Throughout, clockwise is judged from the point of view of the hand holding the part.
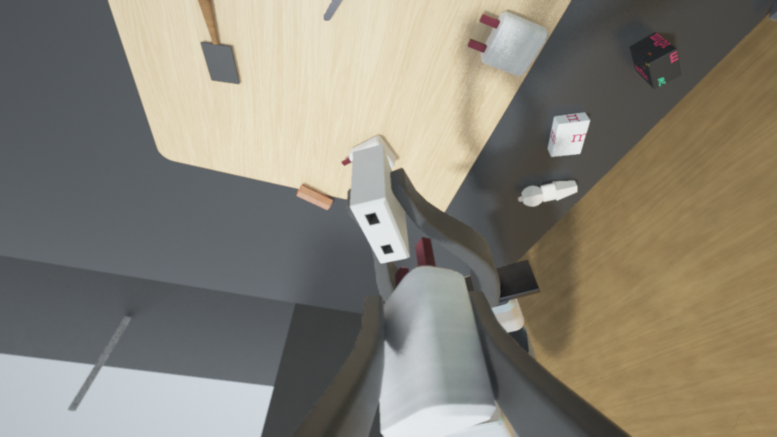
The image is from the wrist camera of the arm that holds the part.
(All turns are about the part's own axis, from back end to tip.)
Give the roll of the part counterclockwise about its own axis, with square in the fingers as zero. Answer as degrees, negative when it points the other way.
-23
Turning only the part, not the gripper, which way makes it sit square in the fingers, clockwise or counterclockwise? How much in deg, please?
23° counterclockwise
